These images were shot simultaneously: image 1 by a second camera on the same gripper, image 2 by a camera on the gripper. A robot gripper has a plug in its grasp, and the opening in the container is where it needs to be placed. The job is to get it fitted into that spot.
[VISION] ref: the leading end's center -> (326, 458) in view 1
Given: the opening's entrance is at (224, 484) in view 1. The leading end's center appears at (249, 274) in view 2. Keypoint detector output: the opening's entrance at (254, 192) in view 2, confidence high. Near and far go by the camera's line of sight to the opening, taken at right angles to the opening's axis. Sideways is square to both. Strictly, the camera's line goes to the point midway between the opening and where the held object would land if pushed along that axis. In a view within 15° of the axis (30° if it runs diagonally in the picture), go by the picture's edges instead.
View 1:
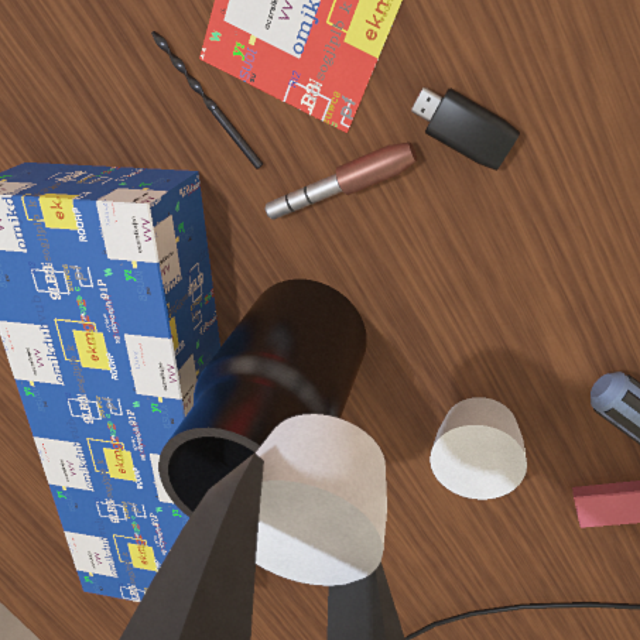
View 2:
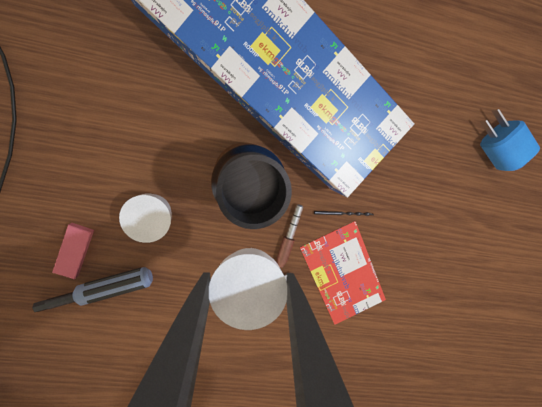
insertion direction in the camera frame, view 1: [0.22, -0.51, 0.83]
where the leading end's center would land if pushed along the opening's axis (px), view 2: (248, 266)
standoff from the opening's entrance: 11.4 mm
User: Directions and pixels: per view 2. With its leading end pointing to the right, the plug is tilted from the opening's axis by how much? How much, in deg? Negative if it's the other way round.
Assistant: 4
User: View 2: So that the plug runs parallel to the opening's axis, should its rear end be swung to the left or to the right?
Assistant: right
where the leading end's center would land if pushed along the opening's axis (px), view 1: (336, 430)
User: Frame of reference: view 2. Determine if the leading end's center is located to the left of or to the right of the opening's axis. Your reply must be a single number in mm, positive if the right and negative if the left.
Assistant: -13.8
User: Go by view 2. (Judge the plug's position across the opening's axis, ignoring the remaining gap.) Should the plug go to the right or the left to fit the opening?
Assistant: It should go to the right.
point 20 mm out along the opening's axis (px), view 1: (195, 536)
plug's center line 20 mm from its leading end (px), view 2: (248, 290)
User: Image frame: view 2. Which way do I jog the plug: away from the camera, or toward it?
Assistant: toward
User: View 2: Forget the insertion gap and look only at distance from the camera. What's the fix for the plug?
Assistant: Move it toward the camera.
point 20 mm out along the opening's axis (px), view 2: (258, 200)
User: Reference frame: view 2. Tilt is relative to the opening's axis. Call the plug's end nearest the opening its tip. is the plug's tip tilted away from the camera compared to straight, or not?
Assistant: yes
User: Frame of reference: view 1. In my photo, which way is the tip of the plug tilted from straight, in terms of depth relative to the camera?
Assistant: Toward the camera
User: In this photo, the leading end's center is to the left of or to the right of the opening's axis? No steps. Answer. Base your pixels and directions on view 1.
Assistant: right
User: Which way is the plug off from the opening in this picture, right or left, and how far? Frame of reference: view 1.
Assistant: Right, 21.1 mm
